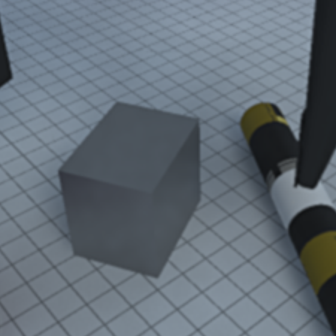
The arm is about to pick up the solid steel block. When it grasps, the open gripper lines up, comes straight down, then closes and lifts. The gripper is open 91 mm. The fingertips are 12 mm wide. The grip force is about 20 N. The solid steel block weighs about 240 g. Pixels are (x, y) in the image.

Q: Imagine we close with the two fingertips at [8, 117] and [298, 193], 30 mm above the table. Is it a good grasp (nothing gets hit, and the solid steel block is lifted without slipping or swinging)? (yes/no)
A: yes
